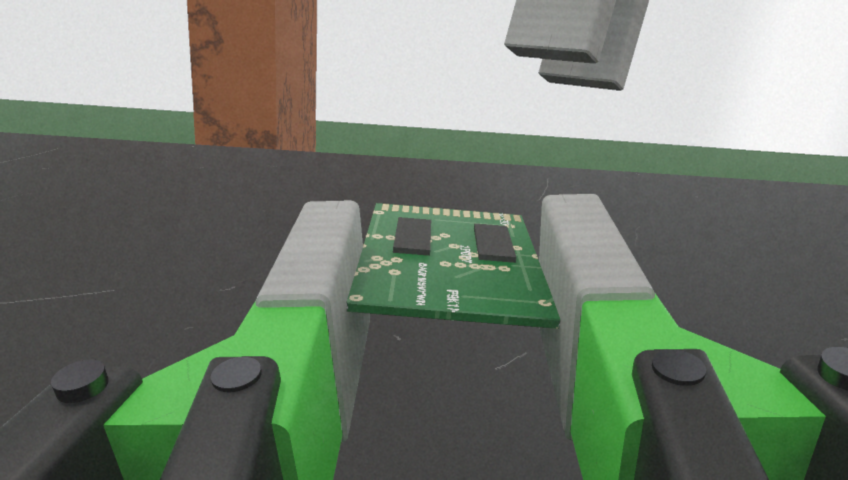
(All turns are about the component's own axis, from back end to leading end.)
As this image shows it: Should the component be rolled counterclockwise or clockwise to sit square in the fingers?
counterclockwise
